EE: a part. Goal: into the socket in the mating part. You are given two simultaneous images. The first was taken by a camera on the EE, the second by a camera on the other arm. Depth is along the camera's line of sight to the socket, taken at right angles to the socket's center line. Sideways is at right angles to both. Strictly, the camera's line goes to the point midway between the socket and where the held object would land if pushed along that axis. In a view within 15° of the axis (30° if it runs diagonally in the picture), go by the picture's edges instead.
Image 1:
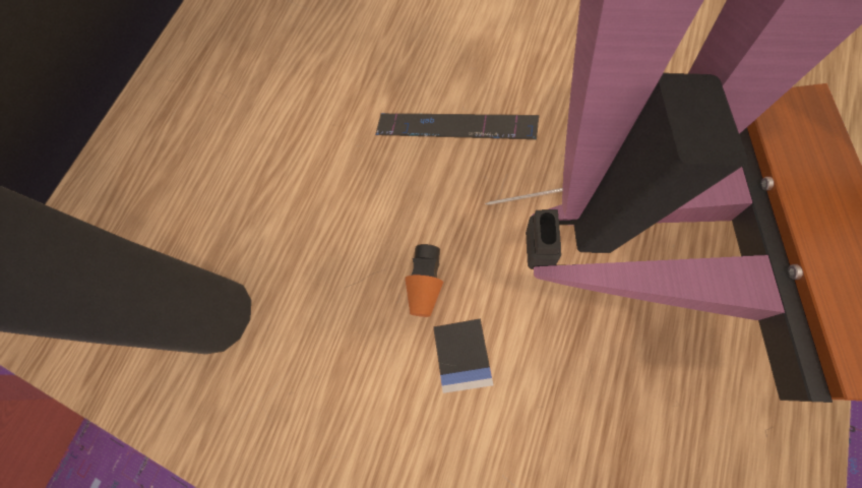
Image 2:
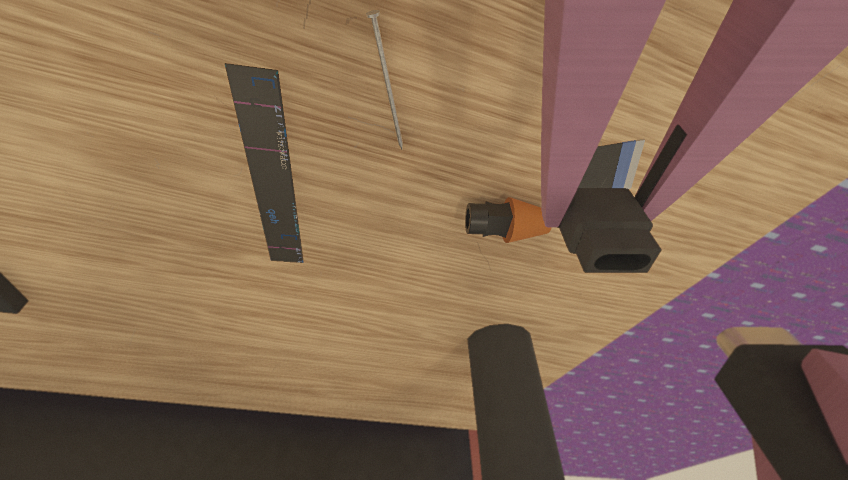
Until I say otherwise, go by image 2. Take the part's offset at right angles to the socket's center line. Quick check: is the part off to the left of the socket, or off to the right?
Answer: It's off to the right.
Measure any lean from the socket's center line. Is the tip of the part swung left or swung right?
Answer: It's swung left.
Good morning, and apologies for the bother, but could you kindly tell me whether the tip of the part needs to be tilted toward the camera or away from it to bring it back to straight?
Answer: Toward
